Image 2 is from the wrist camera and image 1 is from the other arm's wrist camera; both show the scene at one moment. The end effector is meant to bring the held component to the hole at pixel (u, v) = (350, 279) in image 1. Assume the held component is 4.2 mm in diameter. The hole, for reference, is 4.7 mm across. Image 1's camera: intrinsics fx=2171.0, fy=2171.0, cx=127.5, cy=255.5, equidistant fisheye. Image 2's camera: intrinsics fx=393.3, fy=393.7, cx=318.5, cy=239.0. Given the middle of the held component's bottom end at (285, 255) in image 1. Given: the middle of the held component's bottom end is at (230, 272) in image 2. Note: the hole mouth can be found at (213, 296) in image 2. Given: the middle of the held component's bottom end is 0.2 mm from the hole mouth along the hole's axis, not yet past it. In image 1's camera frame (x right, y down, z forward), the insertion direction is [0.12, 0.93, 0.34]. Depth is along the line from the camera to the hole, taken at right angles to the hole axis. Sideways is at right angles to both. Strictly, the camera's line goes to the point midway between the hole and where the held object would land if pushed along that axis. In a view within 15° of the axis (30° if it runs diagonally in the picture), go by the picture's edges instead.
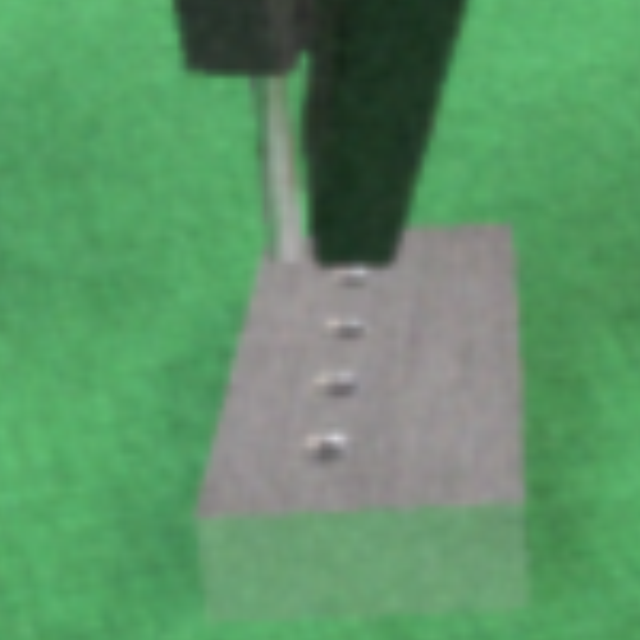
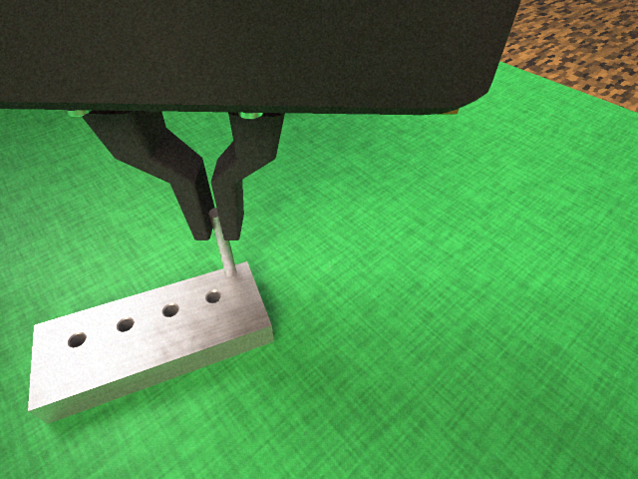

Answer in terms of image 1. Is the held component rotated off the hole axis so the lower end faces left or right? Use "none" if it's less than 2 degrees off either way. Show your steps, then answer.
Lower end at (285, 255)
20 mm back along its center line: (269, 89)
If it were straight, that would be at (267, 89)
The difference has a component of 2.4 px right
At about 8.94 px/mm, that's 2.4 / 8.94 = 0.3 mm
Its upper end leans asin(0.3 / 20) = 1° that way, so its lower end points left
So: none
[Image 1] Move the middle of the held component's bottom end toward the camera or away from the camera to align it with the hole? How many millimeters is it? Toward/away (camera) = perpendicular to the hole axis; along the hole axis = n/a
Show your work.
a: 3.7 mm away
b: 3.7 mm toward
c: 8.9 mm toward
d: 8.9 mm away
Image 1: lower end at (285, 255), hole at (350, 279)
Image 2: lower end at (230, 272), hole at (213, 296)
Let g be the gap along the axis, d the offset away from image 1's camera, and s the offset to the right in image 1
s ≈ -7.0 mm
In image 1 it looks 3.4 mm out along the axis: 0.93 g + 0.36 d + 0.01 s = 3.4
In image 2 it looks 8.3 mm across the axis (right is positive): 1.0 d + 0.08 s = 8.3
Solving: g = 0.3 mm, d = 8.9 mm
So: c
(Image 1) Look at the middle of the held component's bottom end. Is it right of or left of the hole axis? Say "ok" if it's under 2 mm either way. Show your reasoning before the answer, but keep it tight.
Lower end at (285, 255), hole at (350, 279)
Gap along the axis ≈ 0.2 mm
Pushed straight in, it lands at (285, 257)
Its miss has a component of 62.2 px left
Scale that way ≈ 8.85 px/mm
Offset = 62.2 / 8.85 = 7.0 mm
So: left
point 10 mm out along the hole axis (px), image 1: (342, 194)
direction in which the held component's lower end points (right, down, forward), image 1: [0.11, 0.93, 0.35]
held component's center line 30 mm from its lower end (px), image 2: (215, 212)
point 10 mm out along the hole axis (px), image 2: (207, 279)
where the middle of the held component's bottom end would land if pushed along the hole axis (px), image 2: (230, 272)
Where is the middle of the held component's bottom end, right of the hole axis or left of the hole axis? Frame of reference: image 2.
right
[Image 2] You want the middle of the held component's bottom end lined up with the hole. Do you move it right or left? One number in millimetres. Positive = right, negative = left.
-7.9
